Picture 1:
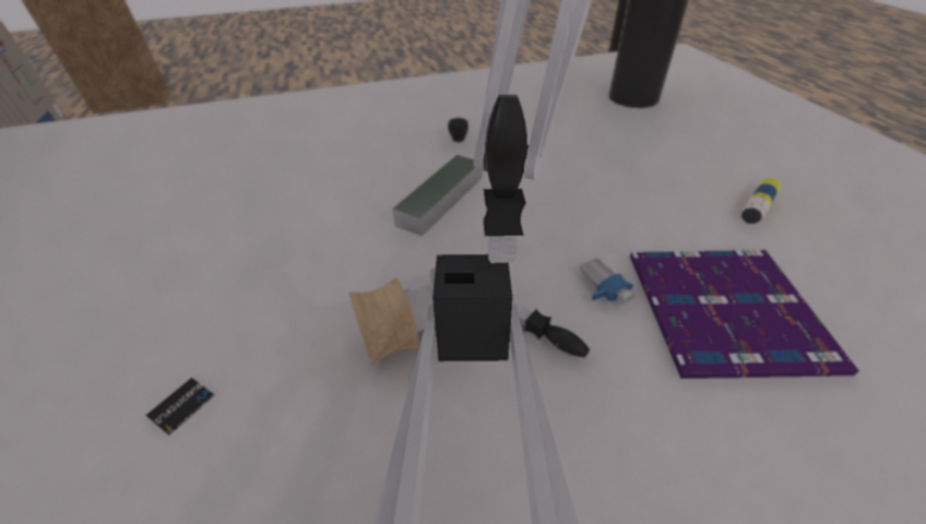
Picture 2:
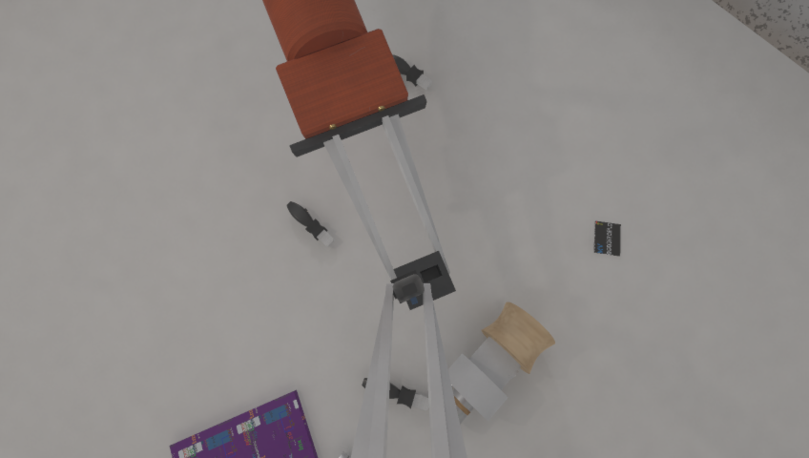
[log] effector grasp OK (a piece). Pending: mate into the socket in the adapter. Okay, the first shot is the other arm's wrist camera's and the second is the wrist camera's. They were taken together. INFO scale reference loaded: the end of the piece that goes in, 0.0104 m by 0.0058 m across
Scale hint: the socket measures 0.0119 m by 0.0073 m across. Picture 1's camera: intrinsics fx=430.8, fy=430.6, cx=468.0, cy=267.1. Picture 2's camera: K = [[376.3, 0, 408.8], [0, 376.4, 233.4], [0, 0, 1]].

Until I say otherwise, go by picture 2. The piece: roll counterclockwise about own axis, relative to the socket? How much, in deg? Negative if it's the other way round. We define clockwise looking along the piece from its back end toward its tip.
1
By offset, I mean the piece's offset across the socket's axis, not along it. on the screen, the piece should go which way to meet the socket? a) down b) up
b
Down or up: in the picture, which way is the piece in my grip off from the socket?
down
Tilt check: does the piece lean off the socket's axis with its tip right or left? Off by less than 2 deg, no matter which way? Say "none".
none
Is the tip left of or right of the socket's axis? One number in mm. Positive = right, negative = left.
-15.2
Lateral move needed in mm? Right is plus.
15.2 mm
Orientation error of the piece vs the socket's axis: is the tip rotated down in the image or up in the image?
Up
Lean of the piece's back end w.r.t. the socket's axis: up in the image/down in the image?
Down
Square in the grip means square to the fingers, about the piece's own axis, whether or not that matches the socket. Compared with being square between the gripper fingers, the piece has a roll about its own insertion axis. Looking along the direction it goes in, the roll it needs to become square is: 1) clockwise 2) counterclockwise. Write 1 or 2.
1
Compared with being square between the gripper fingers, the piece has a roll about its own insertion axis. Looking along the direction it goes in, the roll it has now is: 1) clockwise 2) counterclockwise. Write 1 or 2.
2
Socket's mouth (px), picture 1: (459, 277)
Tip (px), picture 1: (501, 259)
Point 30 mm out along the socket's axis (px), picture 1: (456, 213)
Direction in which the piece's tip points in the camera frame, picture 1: [0.01, 0.83, 0.56]
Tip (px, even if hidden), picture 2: (406, 285)
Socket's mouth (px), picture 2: (431, 273)
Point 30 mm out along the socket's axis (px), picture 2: (434, 269)
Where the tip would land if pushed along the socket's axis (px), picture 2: (406, 285)
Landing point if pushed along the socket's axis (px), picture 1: (500, 275)
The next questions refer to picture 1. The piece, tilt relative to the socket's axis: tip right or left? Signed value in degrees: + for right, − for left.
0
